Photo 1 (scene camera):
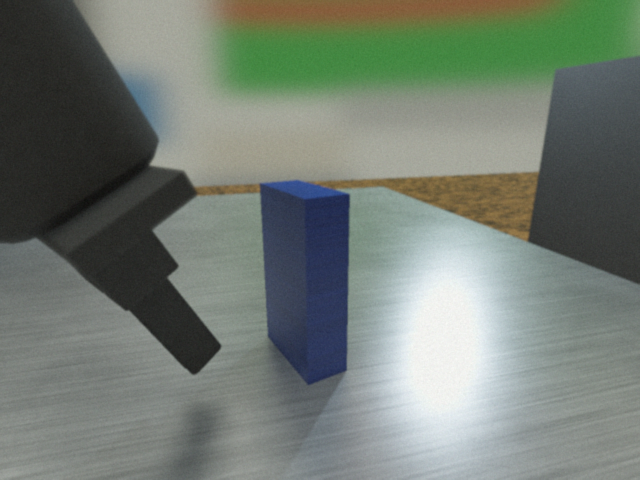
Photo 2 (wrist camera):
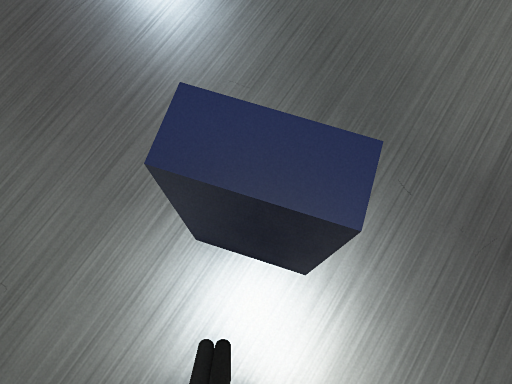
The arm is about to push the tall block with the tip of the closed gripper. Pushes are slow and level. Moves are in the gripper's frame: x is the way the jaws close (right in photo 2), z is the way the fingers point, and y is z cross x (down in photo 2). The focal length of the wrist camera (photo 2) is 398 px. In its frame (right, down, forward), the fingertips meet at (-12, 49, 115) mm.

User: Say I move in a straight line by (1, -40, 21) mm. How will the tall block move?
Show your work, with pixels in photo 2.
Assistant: The push goes from (214, 360) to (223, 210).
In photo 2, it goes mostly up.
The center of mass is at (260, 205). Projected to the push's height, it's at (258, 225).
The push's line passes left of the center of mass.
Pushing up, left of the center of mass, turns it clockwise.
Answer: It slides, and turns clockwise by about 40° (seen from above).
